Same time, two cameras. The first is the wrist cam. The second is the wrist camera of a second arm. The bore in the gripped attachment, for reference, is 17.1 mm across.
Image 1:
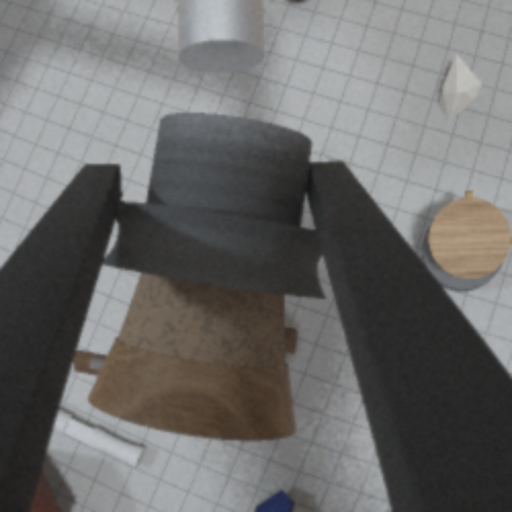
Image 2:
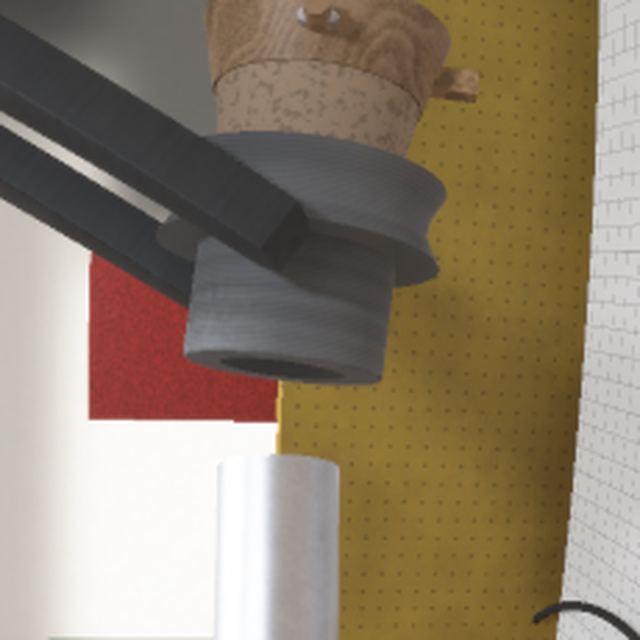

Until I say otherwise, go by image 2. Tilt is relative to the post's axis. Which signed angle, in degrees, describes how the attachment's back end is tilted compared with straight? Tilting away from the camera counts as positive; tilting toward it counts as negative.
-10°
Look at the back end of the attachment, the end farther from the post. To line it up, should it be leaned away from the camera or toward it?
Away
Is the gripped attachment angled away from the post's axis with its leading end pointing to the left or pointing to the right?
Left
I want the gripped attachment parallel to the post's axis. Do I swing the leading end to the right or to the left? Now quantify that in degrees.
Right, 6 degrees
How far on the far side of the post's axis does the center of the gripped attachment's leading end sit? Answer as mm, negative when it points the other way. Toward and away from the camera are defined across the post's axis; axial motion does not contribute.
2.4
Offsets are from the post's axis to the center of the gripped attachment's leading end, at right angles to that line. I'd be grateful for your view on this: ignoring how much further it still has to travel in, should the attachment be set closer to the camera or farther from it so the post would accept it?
closer
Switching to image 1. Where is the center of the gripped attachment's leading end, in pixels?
[236, 131]
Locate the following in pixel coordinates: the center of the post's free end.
[221, 57]
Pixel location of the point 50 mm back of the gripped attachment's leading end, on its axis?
[192, 413]
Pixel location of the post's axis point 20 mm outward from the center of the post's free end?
[222, 163]
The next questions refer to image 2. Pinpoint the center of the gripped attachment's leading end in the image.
[282, 369]
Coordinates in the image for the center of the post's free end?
[278, 467]
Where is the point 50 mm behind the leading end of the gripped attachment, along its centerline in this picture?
[326, 34]
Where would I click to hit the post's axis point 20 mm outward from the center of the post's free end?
[281, 322]
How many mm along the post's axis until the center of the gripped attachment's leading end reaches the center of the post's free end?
14.2 mm
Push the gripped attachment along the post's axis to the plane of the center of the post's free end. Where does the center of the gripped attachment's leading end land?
[280, 471]
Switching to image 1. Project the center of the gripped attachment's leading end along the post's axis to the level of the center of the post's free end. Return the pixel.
[234, 57]
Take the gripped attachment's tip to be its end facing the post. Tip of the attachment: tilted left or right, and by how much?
Right by 10°
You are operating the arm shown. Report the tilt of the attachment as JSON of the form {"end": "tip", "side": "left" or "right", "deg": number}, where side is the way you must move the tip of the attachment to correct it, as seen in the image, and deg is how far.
{"end": "tip", "side": "left", "deg": 10}
